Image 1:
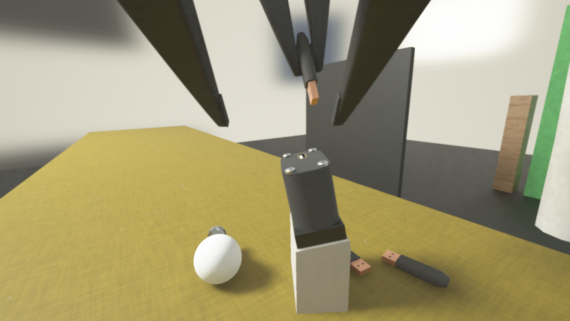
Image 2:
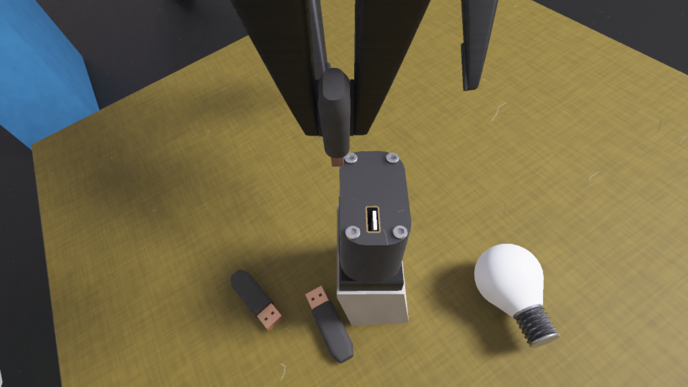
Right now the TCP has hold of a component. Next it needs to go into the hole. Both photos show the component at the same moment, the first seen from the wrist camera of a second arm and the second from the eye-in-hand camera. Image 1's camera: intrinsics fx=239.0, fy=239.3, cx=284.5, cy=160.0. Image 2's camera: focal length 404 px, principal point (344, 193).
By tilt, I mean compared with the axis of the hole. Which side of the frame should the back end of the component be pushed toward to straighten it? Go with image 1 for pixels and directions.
Right
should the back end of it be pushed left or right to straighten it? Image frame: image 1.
right
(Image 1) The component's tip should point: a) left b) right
a
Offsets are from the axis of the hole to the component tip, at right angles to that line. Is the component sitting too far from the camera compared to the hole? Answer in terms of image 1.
No
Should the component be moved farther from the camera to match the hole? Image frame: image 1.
Yes
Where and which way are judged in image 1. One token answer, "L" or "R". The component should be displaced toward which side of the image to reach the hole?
L
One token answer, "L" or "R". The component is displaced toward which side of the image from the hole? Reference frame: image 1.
R
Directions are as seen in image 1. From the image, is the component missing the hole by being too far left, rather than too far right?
No
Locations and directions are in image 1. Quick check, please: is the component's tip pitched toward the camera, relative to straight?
Yes
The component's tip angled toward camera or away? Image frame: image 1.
toward
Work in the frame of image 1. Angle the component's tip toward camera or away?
away
